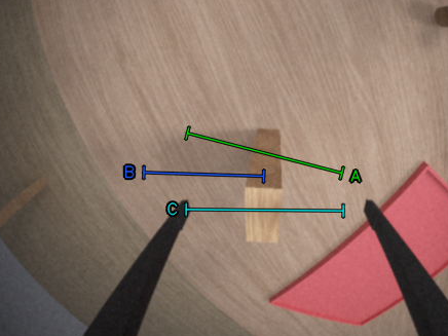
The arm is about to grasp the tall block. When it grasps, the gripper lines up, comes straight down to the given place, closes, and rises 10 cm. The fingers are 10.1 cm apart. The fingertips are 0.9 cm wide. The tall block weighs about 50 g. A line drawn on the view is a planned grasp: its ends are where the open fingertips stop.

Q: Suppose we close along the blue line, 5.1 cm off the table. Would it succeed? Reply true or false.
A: false
